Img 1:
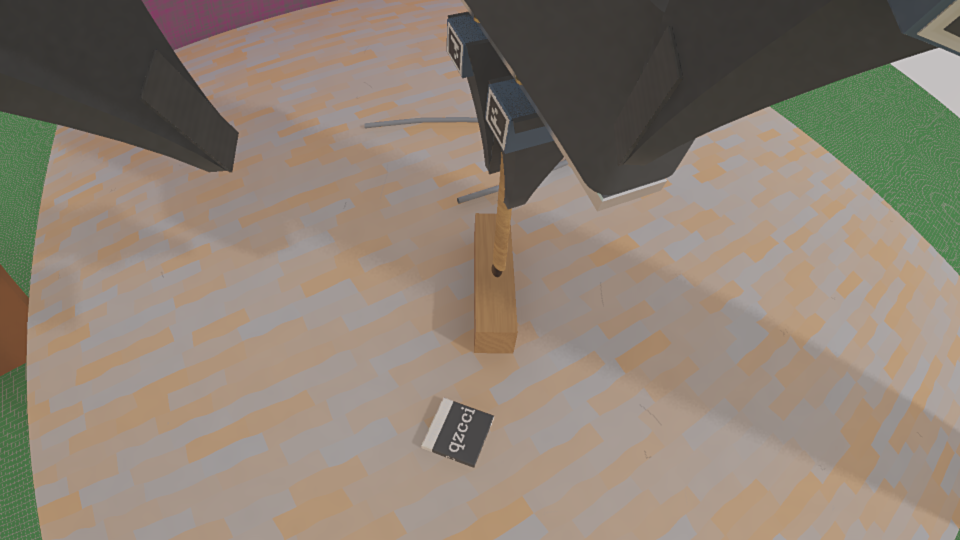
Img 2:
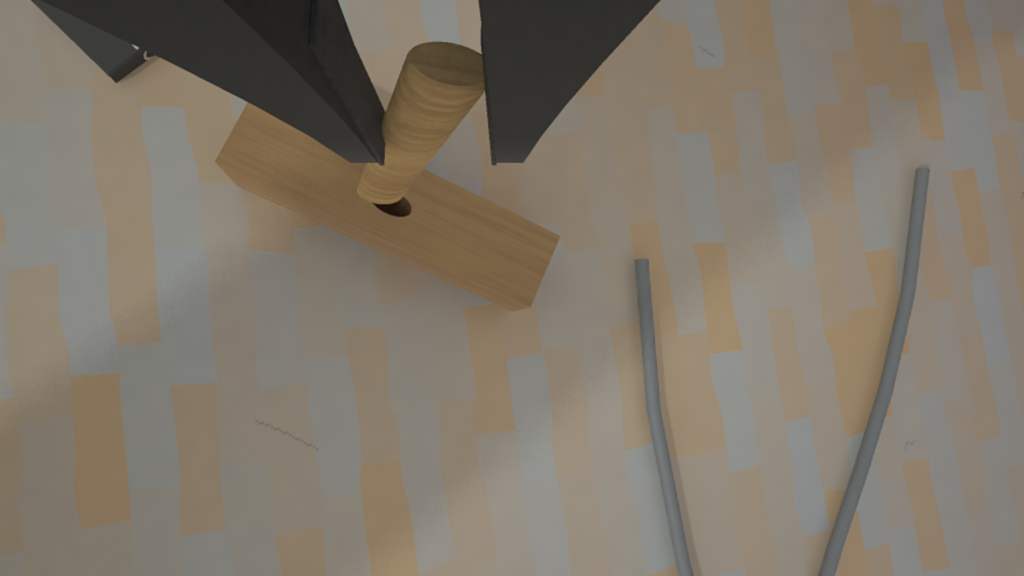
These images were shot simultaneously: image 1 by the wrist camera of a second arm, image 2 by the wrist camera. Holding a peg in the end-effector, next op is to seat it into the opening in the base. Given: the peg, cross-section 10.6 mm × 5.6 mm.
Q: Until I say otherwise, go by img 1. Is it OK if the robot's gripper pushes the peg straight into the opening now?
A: No. Tilt the peg's back end 6.9° toward the viewer, pivoting on its leading end. Twist it 22.9° clockwise, as seen from its back end. Move the peg 0.8 mm to the left and 2.6 mm away from the viewer. Then push it straight in.
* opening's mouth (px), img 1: (496, 269)
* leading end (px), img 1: (498, 265)
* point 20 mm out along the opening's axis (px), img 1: (499, 244)
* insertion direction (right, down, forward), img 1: [-0.05, 0.63, 0.77]
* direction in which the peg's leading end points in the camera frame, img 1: [-0.04, 0.72, 0.69]
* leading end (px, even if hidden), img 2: (380, 192)
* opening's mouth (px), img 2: (390, 202)
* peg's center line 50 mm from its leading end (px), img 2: (417, 126)
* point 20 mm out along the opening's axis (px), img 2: (392, 180)
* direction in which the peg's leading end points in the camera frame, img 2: [-0.34, 0.04, 0.94]
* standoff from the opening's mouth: 6.8 mm
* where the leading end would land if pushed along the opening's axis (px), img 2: (380, 199)
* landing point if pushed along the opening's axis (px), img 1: (497, 273)
